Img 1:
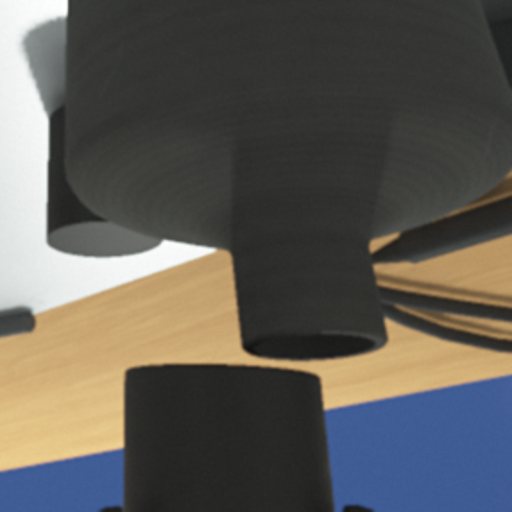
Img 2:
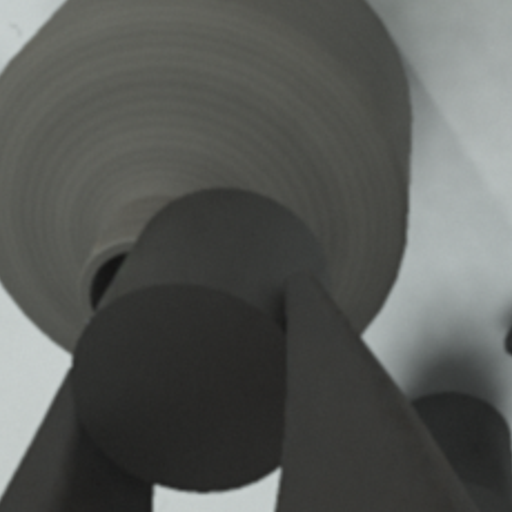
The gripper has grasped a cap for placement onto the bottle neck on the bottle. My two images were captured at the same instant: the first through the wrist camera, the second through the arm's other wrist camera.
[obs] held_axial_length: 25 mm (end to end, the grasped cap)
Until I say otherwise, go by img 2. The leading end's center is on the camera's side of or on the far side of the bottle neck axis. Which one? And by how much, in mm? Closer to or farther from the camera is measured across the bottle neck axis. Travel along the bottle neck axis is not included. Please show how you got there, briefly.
Img 2: leading end at [229, 282], bottle neck at [147, 302]
Img 1: leading end at [220, 373], bottle neck at [314, 347]
Let g be the gap along the axis, d the offset away from img 2's camera, and s the offset to the right in img 2
s ≈ 8.5 mm
In img 2 it looks -5.9 mm out along the axis: 0.57 g + 0.82 d - 0.05 s = -5.9
In img 1 it looks 2.3 mm out along the axis: 0.98 g - 0.09 d - 0.16 s = 2.3
Solving: g = 2.9 mm, d = -8.7 mm
So: camera's side, 8.7 mm
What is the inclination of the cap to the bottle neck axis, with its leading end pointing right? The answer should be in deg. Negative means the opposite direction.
2
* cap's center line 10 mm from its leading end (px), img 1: [225, 472]
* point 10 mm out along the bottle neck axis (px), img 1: [329, 441]
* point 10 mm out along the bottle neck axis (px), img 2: [129, 347]
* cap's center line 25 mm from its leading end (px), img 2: [189, 392]
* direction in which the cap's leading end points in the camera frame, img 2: [0.17, -0.47, 0.87]
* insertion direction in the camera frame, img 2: [0.16, -0.55, 0.82]
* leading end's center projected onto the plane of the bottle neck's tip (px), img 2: [233, 269]
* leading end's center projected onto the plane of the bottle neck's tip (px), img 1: [218, 347]
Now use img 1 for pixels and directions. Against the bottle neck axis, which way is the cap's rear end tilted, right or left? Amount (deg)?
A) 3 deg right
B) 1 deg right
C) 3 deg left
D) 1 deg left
C
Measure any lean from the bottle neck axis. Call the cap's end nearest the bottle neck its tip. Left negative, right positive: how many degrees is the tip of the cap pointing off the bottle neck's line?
3°
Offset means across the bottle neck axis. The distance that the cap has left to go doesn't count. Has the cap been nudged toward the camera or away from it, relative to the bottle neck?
Toward it
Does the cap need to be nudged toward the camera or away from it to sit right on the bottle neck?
Away from it
